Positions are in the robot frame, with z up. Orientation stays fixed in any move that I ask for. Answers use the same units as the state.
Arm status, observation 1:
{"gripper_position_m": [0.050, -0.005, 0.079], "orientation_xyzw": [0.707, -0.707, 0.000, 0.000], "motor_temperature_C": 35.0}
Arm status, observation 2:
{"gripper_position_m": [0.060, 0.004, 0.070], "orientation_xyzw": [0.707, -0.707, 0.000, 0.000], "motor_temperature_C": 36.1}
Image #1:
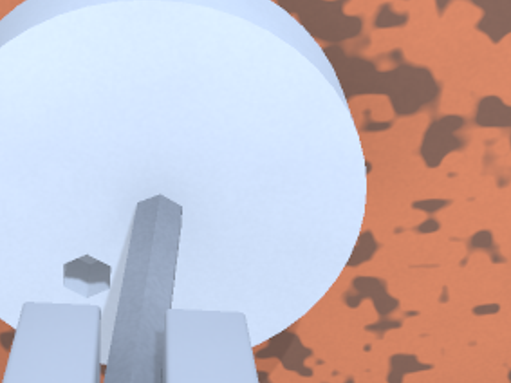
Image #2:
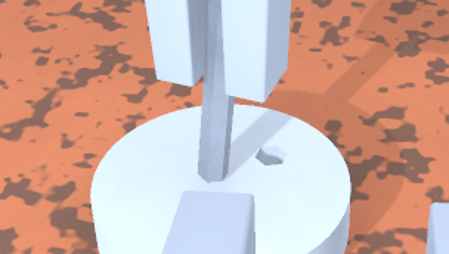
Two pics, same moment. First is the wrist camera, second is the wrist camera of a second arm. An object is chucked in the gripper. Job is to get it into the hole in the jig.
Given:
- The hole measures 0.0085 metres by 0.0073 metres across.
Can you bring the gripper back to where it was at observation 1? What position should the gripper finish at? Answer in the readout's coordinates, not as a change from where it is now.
[0.050, -0.005, 0.079]

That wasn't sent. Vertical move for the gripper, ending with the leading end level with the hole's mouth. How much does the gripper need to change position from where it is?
[0.000, 0.000, -0.001]

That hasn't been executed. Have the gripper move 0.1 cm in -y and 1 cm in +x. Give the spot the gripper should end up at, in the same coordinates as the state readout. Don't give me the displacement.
[0.070, 0.003, 0.070]
